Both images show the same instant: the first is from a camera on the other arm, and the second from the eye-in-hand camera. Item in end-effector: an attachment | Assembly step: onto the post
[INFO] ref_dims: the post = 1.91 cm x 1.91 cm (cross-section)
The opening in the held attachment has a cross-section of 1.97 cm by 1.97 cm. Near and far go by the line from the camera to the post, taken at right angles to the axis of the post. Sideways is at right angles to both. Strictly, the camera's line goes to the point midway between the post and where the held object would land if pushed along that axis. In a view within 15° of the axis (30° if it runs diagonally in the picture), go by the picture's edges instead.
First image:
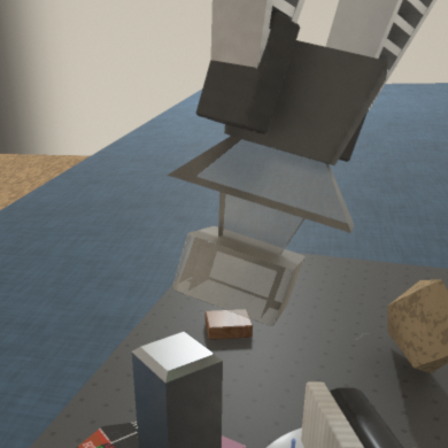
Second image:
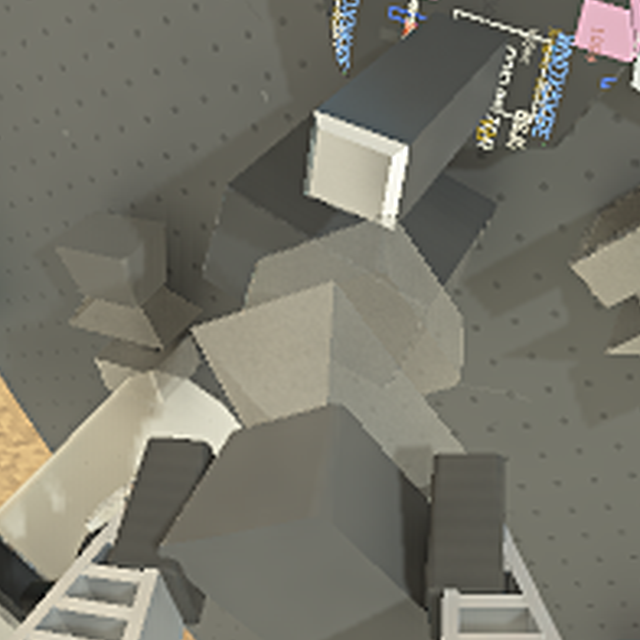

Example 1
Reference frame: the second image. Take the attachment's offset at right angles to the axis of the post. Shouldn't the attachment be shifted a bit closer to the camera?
Yes
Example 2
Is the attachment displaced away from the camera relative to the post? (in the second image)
Yes
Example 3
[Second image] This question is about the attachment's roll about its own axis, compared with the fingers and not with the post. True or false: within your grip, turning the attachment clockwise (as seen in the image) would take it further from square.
False
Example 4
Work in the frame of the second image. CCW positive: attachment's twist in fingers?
+25.3°
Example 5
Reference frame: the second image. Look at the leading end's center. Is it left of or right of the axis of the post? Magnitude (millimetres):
right, 15.1 mm
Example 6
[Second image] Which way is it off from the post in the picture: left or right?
Right
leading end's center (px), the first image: [232, 297]
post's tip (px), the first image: [176, 350]
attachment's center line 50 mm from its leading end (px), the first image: [295, 106]
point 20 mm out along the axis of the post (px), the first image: [174, 287]
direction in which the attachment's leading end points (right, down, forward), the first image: [-0.26, 0.91, 0.31]
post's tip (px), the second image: [349, 176]
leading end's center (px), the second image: [360, 293]
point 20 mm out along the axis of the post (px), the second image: [296, 229]
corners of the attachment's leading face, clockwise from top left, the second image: [252, 261], [392, 209], [466, 321], [333, 364]
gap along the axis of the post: 17.4 mm
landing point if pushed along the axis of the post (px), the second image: [400, 242]
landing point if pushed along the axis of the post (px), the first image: [230, 352]
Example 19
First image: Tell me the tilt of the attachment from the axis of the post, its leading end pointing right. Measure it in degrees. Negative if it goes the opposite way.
-16.8
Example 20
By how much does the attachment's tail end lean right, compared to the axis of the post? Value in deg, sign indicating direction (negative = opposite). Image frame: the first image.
16.8
